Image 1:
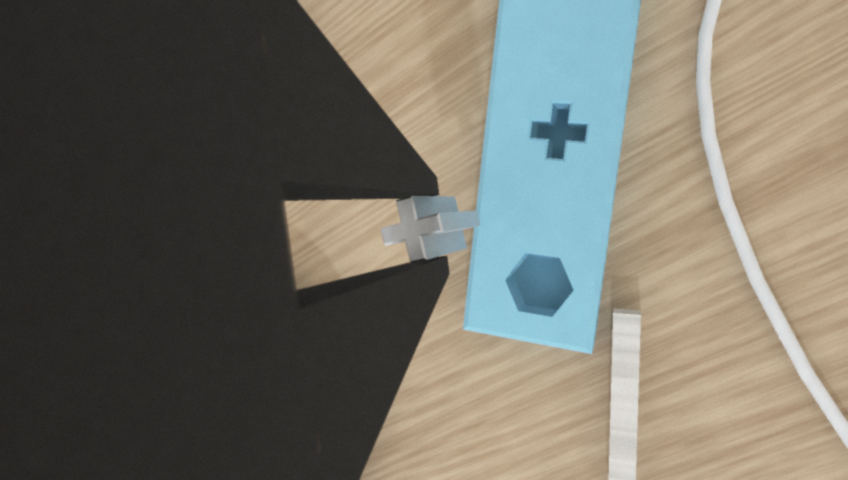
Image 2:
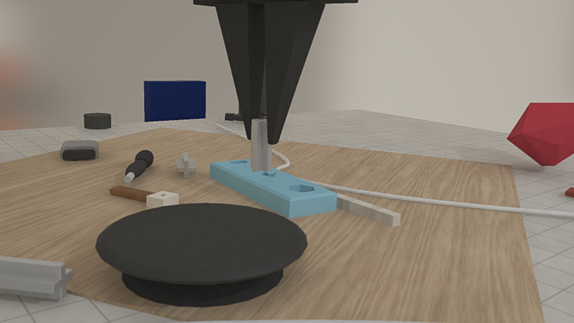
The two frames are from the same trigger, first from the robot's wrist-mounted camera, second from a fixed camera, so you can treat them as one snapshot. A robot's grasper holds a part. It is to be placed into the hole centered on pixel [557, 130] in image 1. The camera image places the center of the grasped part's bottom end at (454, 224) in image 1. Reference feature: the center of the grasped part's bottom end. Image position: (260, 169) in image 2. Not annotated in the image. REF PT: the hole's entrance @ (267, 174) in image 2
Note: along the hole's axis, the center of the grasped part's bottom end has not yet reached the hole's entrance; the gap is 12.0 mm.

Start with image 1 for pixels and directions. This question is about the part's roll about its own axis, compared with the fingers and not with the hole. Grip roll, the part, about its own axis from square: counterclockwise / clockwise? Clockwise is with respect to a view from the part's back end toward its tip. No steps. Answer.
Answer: counterclockwise
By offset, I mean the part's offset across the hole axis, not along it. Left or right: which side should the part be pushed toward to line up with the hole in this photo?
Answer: right
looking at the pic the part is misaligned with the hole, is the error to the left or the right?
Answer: to the left
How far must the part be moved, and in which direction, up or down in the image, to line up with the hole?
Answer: 26 mm up
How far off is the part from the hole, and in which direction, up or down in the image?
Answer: 26 mm down
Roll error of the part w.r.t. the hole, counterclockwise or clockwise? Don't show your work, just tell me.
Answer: counterclockwise
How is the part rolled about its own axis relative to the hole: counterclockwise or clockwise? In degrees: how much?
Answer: counterclockwise, 20°
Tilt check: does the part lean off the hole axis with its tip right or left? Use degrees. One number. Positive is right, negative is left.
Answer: 0
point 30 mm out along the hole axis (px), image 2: (268, 134)
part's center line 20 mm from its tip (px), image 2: (261, 140)
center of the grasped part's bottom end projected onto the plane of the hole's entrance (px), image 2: (260, 186)
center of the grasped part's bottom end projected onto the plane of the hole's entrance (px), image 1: (466, 222)
